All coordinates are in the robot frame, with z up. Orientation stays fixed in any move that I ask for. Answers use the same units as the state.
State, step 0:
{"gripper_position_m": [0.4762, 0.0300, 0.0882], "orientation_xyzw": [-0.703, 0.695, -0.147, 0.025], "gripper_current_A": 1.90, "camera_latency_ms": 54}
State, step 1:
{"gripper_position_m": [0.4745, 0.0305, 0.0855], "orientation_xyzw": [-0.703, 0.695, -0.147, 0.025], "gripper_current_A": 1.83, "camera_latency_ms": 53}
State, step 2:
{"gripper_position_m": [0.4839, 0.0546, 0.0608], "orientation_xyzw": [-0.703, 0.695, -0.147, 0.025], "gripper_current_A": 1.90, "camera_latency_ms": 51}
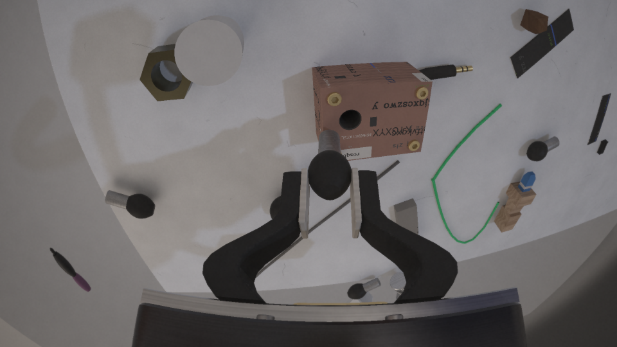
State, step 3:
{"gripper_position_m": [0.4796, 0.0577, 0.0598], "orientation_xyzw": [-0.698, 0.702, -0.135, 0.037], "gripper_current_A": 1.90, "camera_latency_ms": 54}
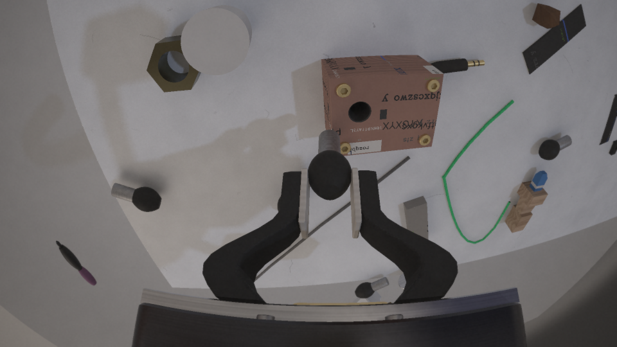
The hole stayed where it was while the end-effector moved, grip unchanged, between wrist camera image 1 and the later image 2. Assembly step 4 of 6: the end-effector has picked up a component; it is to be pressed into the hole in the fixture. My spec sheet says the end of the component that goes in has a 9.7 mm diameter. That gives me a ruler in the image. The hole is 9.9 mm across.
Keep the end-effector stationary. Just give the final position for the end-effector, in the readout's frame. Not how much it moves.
[0.4796, 0.0577, 0.0598]

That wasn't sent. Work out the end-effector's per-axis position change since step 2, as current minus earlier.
[-0.0043, 0.0031, -0.0010]
